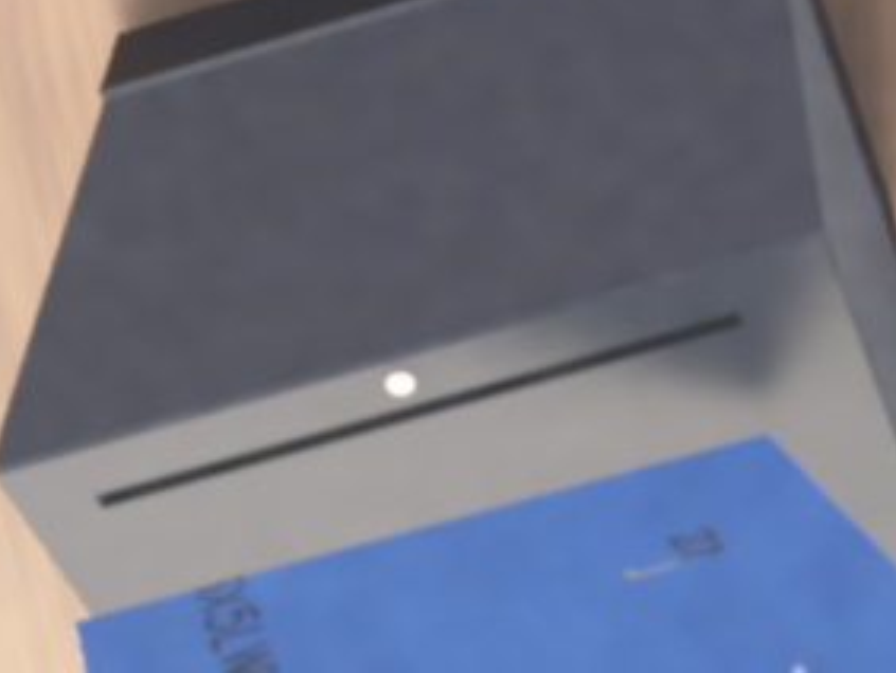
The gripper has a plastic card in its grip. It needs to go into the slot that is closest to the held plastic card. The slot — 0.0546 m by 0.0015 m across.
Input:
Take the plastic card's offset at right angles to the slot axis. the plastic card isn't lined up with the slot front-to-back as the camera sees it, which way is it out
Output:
back, away from the camera

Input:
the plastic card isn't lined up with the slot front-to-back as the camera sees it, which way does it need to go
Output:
forward, toward the camera

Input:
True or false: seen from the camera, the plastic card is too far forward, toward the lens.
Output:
False

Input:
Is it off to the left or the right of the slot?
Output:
right

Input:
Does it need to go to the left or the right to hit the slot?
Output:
left

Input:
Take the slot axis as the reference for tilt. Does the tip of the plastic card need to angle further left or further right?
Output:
Further right

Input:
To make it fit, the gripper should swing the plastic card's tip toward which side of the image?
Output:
Right

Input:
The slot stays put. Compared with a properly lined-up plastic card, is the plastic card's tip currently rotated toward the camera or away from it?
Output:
The tip is rotated 21° away from the camera.

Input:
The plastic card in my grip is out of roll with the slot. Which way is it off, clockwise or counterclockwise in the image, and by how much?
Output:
Clockwise, by 17°.

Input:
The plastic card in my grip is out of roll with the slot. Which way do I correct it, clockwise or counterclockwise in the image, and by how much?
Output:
Counterclockwise, by 17°.
